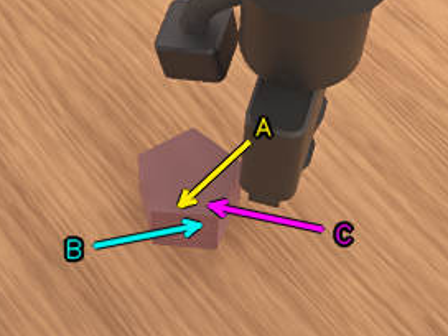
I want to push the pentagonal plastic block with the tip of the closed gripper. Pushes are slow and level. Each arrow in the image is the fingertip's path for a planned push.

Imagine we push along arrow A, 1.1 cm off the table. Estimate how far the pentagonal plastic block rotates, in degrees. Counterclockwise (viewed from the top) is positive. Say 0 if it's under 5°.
0
